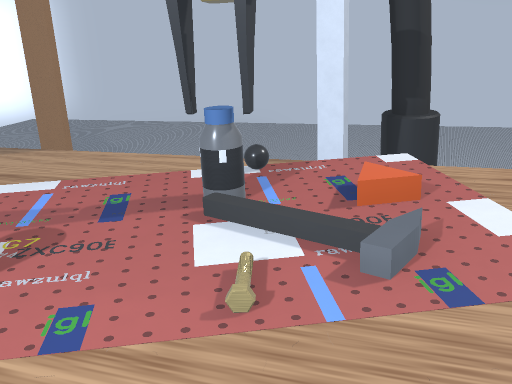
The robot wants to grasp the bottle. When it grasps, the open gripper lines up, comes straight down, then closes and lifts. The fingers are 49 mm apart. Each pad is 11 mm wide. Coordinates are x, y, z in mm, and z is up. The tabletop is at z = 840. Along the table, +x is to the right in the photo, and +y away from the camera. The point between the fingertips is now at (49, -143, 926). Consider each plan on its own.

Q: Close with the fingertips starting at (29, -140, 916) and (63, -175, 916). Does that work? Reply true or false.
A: false

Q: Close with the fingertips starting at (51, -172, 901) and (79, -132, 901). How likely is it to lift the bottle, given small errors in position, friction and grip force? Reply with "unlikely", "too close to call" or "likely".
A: unlikely

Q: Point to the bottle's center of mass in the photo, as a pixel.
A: (222, 159)

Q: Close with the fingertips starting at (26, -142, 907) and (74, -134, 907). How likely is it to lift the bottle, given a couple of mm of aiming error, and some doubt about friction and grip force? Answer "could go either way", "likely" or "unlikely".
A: likely

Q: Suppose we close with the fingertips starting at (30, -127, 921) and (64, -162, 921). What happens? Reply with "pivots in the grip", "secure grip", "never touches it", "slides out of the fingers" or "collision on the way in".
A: secure grip

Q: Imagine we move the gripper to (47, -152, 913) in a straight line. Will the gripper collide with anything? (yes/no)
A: no

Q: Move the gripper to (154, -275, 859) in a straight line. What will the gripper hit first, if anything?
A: The bottle

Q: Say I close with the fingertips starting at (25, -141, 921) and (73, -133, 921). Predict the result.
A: It's held firmly, and lifts cleanly.

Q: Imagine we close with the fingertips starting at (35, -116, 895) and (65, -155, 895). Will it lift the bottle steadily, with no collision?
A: Yes

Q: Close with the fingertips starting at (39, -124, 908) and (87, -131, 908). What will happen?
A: A finger hits the bottle on the way in.
